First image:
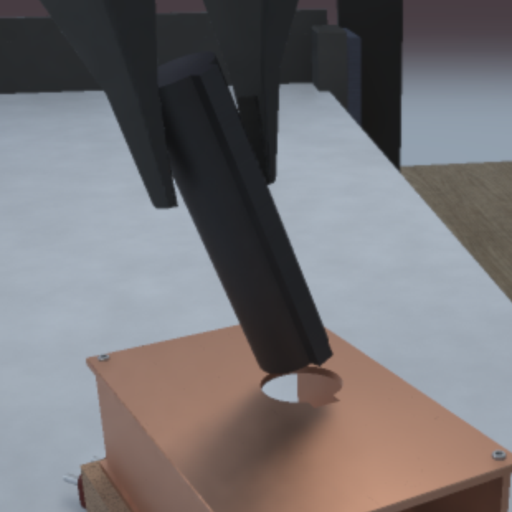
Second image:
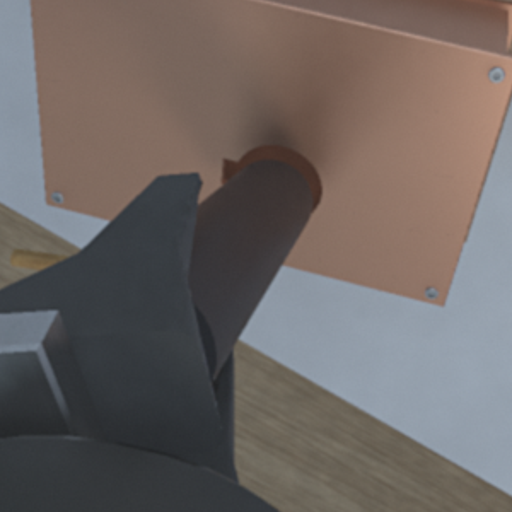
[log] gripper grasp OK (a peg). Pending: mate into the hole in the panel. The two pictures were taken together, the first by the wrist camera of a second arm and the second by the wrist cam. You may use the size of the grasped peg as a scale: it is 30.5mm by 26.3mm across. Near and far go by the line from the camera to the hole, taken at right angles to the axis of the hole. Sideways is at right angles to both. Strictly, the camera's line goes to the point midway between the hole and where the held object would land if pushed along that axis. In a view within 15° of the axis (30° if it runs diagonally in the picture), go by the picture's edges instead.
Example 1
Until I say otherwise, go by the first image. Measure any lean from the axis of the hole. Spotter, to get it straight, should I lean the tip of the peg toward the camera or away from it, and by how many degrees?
Toward the camera, 8°
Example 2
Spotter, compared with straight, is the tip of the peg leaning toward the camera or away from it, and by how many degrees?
Away from the camera, 8°
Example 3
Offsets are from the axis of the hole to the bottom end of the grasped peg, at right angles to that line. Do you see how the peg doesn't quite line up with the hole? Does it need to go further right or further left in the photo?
It needs to go further right.
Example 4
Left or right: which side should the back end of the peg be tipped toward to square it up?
Right
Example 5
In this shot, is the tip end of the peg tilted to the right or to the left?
It's tilted to the right.
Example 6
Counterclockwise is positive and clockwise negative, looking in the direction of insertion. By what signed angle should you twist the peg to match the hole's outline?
-15°
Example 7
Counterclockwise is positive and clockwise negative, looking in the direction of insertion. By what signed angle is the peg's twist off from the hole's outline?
+15°
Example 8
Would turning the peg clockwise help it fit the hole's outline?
Yes.
